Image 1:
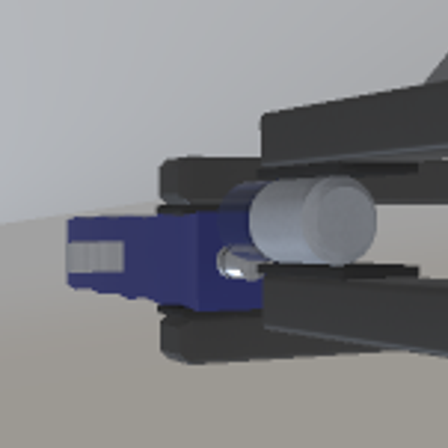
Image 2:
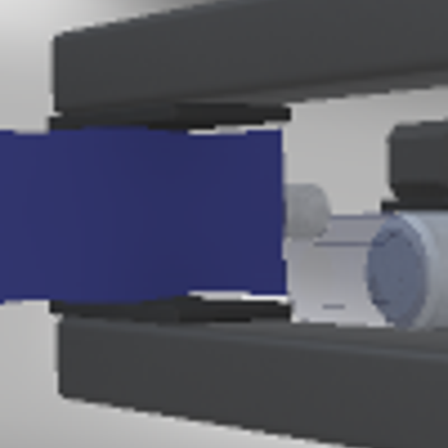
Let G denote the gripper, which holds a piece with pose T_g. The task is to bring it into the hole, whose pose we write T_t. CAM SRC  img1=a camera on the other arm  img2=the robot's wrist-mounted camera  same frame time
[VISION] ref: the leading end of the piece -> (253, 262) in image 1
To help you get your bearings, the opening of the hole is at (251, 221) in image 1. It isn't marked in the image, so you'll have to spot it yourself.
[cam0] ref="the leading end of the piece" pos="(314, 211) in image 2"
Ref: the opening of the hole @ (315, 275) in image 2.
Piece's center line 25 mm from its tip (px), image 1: (187, 258)
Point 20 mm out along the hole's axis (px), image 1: (189, 222)
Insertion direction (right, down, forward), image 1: [0.47, -0.01, -0.88]
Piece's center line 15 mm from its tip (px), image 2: (170, 214)
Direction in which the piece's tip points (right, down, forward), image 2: [0.86, -0.01, 0.50]
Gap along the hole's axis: 0.3 mm
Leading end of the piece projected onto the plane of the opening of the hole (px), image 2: (317, 211)
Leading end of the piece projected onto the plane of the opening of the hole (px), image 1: (254, 262)
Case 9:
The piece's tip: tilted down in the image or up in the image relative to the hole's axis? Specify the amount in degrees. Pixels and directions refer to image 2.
0 degrees
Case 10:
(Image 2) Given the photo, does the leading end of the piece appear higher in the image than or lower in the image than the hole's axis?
Higher
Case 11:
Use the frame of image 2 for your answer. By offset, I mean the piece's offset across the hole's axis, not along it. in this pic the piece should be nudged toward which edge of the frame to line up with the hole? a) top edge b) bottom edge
b
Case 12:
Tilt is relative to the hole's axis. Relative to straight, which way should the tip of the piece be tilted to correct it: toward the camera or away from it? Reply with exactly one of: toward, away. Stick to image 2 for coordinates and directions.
toward
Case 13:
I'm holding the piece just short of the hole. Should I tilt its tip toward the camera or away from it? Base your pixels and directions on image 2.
Toward the camera.
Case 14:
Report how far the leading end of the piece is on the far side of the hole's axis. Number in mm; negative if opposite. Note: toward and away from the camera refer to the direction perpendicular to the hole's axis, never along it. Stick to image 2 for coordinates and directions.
-0.5
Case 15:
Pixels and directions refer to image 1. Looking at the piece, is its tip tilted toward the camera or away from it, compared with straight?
toward
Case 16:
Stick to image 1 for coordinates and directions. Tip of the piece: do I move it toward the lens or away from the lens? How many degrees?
Away from the lens, 4°
